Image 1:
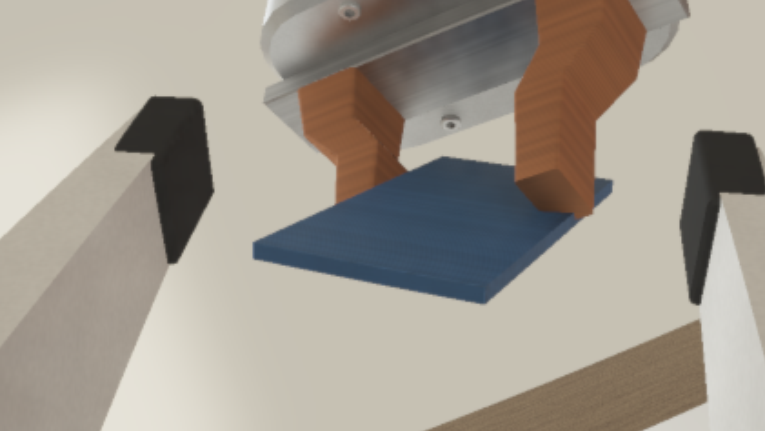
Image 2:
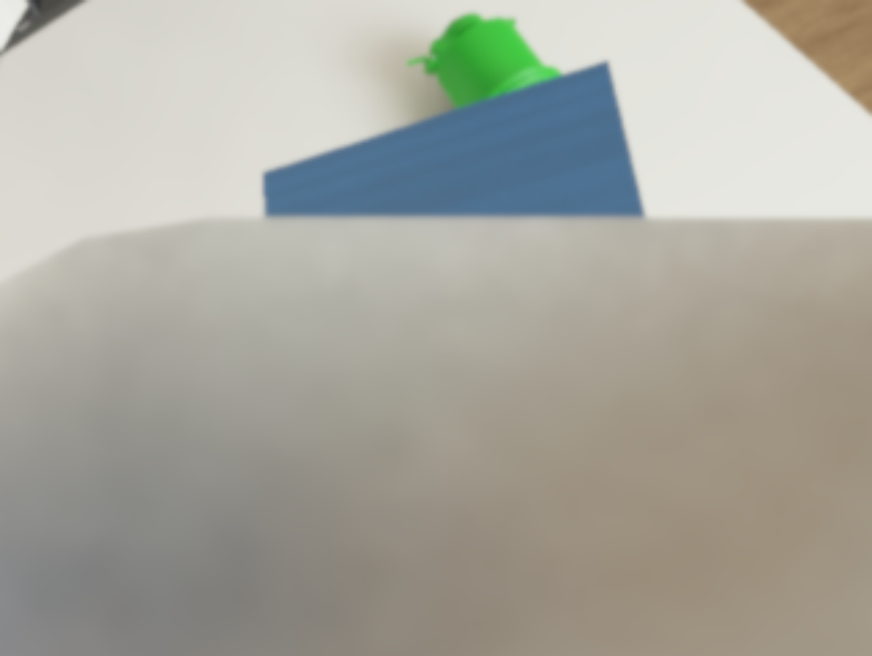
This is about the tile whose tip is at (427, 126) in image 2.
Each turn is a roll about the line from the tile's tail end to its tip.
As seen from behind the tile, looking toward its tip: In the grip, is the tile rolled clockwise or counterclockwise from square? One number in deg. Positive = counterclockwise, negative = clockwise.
24.9
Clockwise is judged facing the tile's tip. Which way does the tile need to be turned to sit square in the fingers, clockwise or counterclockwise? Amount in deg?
24.9° counterclockwise
